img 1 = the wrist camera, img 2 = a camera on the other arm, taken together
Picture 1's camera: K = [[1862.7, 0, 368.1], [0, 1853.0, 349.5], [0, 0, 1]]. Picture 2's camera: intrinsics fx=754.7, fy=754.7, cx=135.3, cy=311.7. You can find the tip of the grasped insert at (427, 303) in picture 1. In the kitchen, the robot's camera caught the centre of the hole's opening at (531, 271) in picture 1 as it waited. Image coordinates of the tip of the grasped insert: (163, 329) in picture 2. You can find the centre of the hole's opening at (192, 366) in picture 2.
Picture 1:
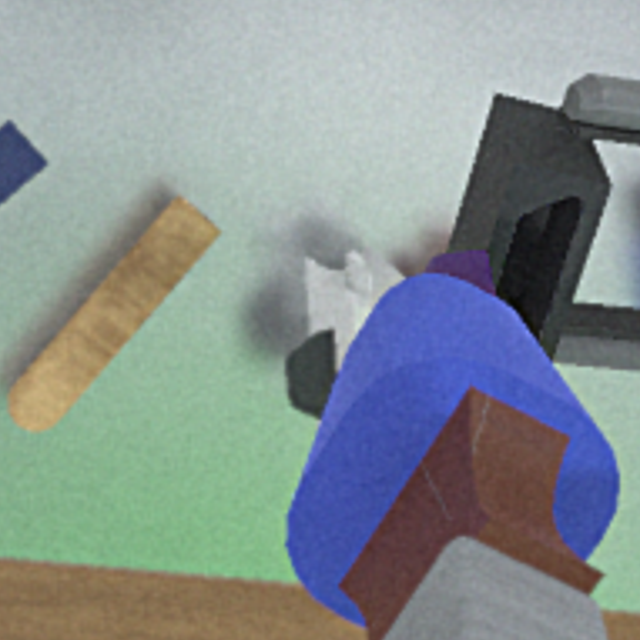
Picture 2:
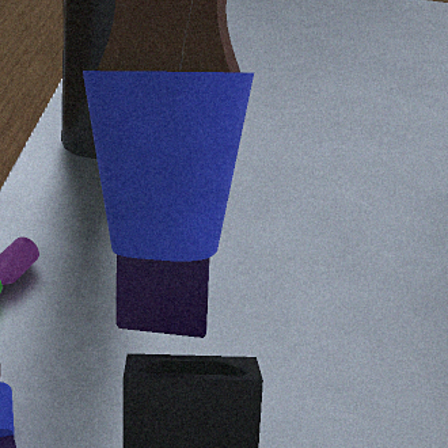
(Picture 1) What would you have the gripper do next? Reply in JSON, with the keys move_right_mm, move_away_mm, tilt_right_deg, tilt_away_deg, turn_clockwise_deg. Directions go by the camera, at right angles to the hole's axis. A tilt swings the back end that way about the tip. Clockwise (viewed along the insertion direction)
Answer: {"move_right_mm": 11.1, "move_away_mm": 0.1, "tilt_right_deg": 0, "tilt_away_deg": 0, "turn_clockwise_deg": -15}
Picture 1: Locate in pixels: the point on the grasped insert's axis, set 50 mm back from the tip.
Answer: (456, 555)
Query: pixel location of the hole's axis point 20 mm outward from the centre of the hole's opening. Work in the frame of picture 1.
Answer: (554, 353)
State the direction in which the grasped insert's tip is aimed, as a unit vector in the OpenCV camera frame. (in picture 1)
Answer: [-0.02, -0.42, 0.91]
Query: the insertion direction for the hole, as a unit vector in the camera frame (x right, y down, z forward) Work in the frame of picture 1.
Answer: [-0.02, -0.42, 0.91]
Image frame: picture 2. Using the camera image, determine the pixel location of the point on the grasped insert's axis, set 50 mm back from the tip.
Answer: (170, 27)
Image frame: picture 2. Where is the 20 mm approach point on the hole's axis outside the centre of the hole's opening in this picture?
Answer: (196, 248)
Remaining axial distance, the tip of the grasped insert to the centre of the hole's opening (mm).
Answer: 2.9 mm
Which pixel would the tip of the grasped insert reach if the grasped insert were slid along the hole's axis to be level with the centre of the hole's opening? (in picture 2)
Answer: (163, 344)
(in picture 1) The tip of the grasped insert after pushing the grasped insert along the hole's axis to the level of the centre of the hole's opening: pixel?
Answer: (426, 292)
